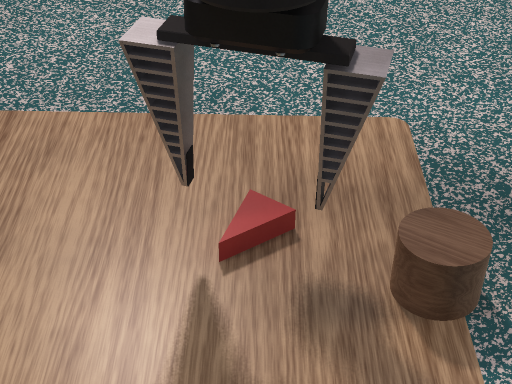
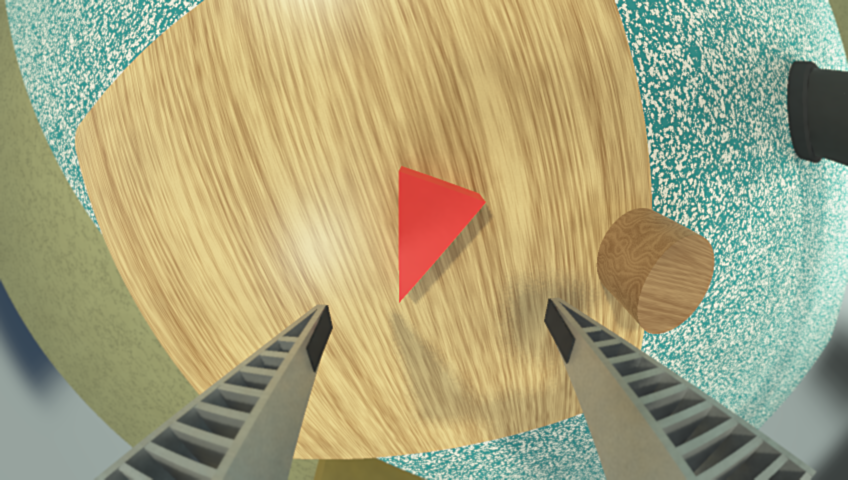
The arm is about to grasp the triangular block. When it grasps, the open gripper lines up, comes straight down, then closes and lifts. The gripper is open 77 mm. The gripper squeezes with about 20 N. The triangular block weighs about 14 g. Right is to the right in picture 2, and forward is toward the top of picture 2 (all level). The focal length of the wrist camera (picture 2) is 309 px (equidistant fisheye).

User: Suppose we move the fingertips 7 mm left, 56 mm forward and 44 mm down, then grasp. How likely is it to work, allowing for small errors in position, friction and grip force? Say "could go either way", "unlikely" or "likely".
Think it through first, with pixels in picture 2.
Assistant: Open fingertips: (331, 143) and (511, 138)
Their height above the table: 2 mm
Way in: clear.
Between the pads: nothing. They close 7 mm to the side of it.
Answer: unlikely

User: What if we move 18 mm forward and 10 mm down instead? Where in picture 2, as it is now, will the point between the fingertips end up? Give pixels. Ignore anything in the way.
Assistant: (439, 256)

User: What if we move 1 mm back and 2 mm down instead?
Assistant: (439, 315)

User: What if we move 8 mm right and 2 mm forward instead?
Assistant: (461, 312)

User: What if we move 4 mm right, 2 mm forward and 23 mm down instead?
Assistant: (448, 278)

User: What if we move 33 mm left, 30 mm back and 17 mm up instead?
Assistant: (348, 406)

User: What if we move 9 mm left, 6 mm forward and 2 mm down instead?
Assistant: (411, 299)

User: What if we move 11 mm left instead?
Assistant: (406, 316)

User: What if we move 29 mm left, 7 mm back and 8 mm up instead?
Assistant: (354, 345)
